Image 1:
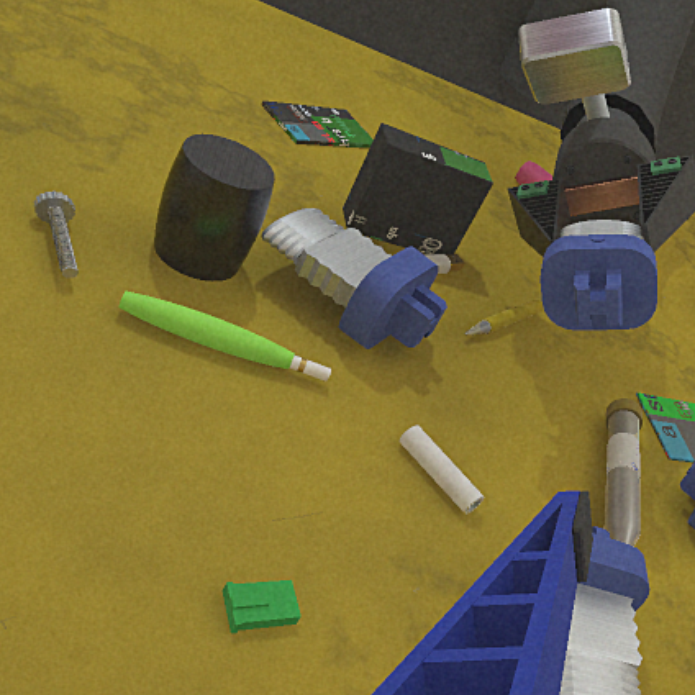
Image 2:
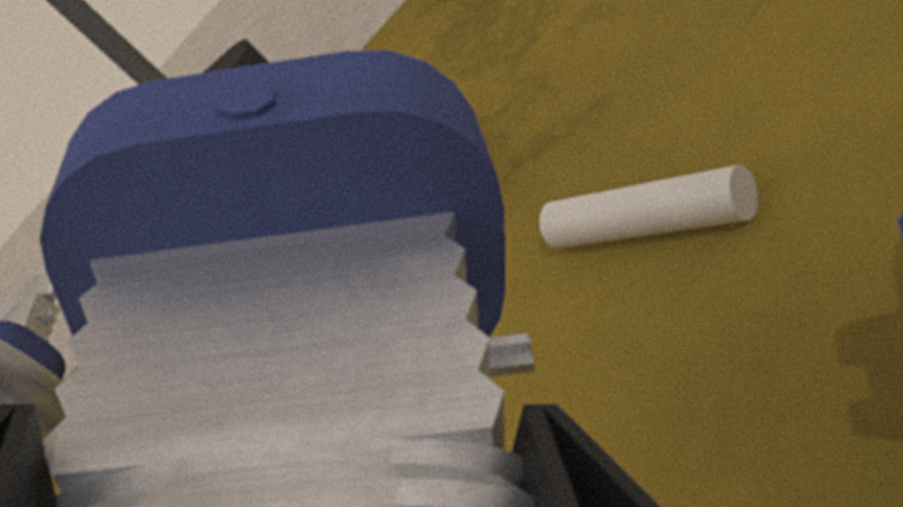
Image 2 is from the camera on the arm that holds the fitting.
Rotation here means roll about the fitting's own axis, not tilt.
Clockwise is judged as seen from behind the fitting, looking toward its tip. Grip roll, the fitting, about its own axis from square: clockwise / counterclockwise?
Counterclockwise
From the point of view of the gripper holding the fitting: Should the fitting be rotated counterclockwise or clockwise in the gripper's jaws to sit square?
Clockwise
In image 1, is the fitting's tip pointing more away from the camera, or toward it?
Toward
